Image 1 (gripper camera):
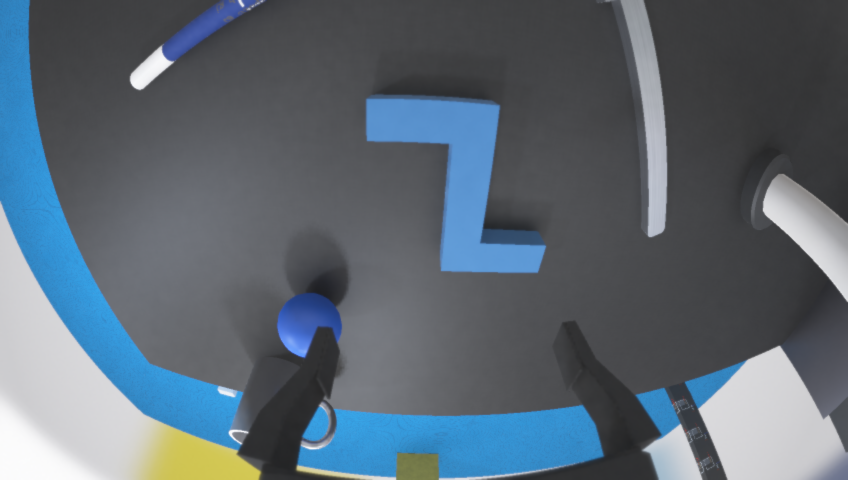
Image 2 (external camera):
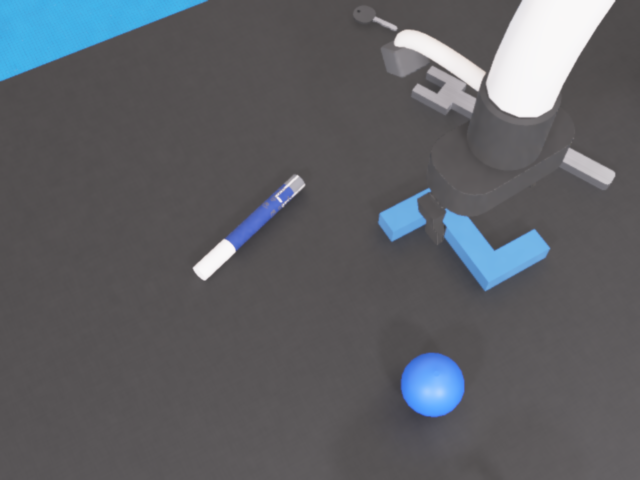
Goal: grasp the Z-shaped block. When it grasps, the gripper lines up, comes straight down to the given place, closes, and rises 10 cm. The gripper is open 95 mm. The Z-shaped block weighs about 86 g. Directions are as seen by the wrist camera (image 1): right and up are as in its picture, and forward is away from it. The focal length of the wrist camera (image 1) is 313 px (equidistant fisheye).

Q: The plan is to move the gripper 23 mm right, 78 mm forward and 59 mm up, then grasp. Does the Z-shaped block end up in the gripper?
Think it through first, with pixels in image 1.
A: Open fingertips: [402, 214] and [543, 214]
Their height above the table: 10 mm
Way in: clear.
The fingers overlap it by 9 mm from their tips.
Width at the pads: 24 mm
Once gripped, the pads press on it head-on.
Weight: about 86 g
Center of mass: [465, 191], 16 mm horizontally from the middle of where it's gripped
The pads can hold that.
Answer: Yes

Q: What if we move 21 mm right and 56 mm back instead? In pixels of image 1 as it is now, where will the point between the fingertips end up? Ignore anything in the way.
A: [547, 402]

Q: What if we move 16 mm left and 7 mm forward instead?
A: [411, 336]

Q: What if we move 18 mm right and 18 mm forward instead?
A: [483, 328]

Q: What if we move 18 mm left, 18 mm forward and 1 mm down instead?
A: [407, 331]

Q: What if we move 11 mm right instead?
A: [476, 340]

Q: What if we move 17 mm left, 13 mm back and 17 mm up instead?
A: [406, 308]

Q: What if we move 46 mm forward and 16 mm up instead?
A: [443, 287]

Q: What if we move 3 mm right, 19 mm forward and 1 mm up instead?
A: [452, 327]
